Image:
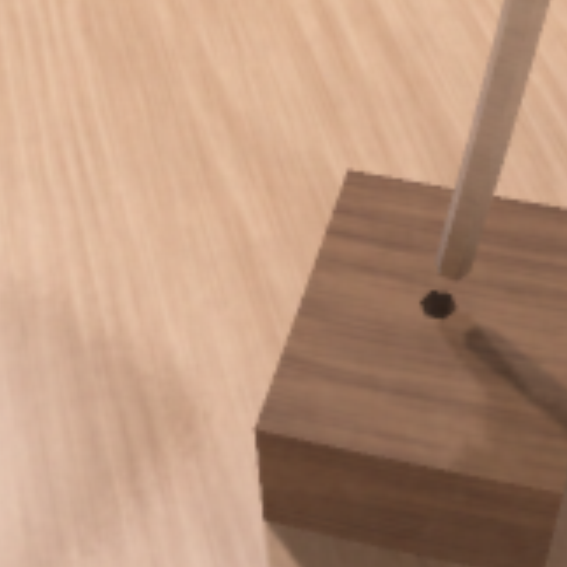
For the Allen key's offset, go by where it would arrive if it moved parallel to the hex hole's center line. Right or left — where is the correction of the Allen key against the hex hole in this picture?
Left
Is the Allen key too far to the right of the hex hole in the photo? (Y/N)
Y
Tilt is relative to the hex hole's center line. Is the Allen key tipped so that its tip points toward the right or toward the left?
Its tip points toward the left.
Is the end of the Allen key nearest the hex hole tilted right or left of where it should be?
left
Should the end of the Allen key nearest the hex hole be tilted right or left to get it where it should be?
right
